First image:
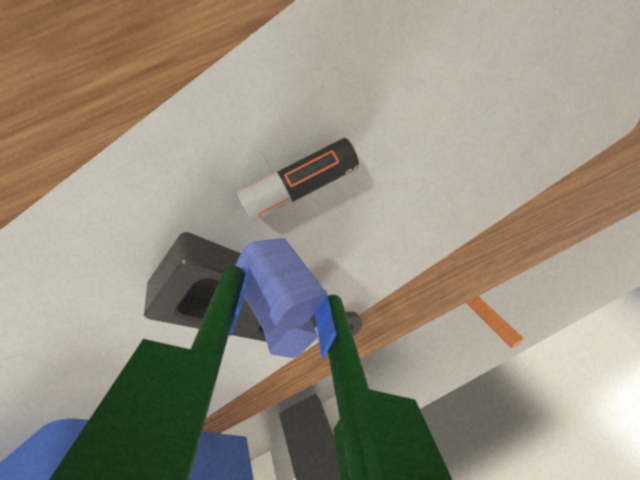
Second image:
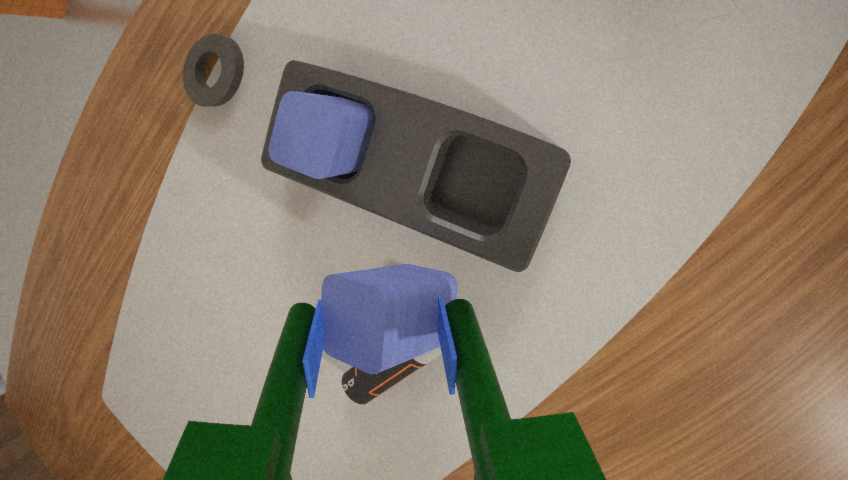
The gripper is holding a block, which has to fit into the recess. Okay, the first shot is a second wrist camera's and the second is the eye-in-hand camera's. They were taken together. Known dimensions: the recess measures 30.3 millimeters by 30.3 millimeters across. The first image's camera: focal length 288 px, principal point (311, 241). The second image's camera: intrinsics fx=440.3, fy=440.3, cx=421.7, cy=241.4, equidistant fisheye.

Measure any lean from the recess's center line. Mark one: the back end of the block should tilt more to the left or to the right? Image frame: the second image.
right
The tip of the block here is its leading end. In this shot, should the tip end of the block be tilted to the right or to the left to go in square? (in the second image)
It should be tilted to the left.
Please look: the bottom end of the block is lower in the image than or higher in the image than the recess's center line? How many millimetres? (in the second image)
lower, 41.1 mm
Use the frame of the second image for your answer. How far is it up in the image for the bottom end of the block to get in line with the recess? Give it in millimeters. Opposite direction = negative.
+41.1
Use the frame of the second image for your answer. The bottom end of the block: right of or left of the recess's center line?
left
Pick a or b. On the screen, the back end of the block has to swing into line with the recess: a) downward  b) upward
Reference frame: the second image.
a
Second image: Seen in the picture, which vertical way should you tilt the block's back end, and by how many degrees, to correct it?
Down, 8°
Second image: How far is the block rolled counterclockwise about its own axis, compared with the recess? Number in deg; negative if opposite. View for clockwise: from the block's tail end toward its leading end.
+18
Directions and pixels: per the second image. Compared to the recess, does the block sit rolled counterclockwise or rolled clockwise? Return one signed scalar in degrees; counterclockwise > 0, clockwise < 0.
+18
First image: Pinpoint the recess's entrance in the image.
(212, 303)
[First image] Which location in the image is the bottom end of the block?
(259, 257)
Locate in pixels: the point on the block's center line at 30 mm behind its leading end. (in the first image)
(291, 304)
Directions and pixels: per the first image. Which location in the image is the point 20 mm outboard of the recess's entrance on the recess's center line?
(215, 331)
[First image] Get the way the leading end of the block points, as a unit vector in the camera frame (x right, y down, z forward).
[-0.57, -0.69, 0.45]
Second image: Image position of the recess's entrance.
(471, 186)
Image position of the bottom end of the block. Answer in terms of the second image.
(424, 303)
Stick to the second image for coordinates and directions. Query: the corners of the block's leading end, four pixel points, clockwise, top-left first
(398, 261), (459, 274), (451, 348), (393, 329)
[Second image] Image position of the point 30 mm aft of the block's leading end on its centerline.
(365, 319)
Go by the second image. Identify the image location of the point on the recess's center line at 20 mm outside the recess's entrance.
(460, 193)
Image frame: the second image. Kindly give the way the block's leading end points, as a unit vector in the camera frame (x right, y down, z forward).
[0.59, -0.05, 0.81]
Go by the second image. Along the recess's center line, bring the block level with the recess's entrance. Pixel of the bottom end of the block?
(429, 296)
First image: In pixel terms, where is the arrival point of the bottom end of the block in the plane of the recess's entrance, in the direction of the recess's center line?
(256, 248)
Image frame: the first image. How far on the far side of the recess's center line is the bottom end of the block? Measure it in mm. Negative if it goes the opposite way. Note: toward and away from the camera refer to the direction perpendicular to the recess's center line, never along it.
-32.5
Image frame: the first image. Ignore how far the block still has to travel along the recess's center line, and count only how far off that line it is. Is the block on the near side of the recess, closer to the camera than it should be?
Yes
